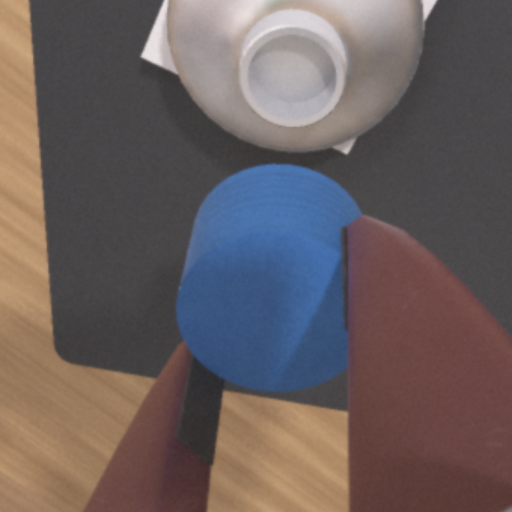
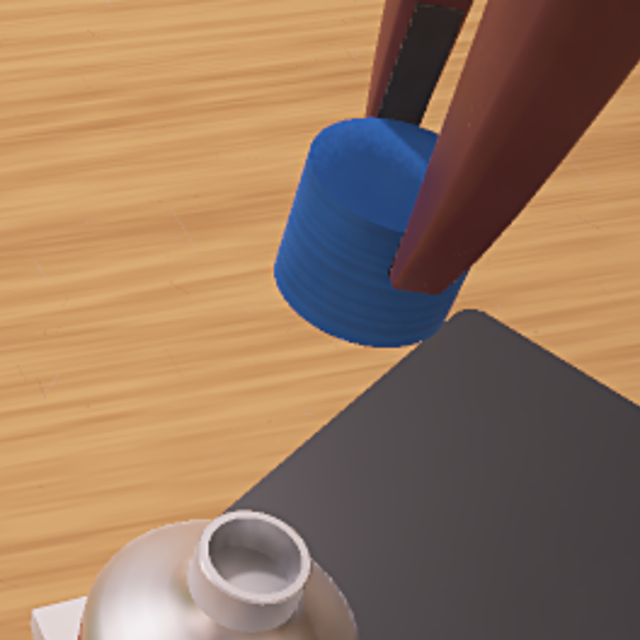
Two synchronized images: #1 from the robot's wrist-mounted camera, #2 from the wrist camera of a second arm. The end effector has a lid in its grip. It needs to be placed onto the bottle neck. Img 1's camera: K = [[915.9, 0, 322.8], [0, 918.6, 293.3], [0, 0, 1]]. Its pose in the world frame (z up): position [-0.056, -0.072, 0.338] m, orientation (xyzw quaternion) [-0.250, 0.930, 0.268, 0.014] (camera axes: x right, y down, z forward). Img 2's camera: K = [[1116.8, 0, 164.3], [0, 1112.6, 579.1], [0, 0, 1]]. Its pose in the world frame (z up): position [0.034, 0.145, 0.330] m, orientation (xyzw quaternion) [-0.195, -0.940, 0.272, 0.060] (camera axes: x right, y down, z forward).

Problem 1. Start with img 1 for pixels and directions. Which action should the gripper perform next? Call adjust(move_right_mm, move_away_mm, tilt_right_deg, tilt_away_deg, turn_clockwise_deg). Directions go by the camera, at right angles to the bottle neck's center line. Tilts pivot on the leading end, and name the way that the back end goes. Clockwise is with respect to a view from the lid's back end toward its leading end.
adjust(-0.1, -0.1, 0, 0, 0)
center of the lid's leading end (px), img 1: (280, 242)
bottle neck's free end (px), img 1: (292, 78)
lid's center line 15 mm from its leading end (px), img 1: (277, 286)
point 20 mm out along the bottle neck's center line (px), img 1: (289, 108)
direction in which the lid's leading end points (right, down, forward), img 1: [0.00, -0.57, 0.82]
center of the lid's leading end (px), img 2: (360, 287)
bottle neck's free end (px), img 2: (255, 554)
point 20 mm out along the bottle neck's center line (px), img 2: (275, 502)
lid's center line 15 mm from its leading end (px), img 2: (387, 220)
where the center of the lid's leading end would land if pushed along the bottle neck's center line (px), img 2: (255, 555)
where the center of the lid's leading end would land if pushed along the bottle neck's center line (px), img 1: (292, 79)
